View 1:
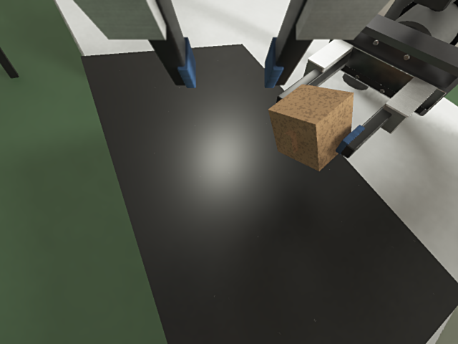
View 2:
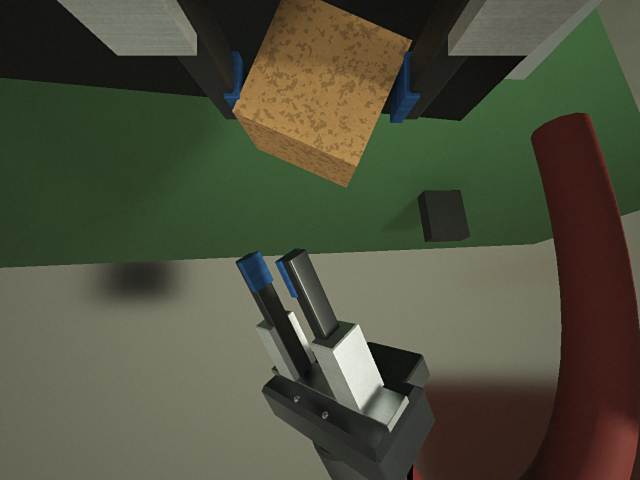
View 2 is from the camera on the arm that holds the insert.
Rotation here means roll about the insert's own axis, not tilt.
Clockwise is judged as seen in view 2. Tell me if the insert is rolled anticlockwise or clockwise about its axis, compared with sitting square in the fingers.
Clockwise
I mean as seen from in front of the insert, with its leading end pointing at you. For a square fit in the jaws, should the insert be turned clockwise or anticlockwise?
Clockwise
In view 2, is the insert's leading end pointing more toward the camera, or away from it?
Away
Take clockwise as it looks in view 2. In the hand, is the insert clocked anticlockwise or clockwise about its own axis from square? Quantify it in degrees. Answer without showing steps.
Clockwise, 24°
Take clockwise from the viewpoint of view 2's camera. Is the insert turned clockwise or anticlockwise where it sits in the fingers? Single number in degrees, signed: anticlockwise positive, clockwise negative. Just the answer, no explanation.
-24
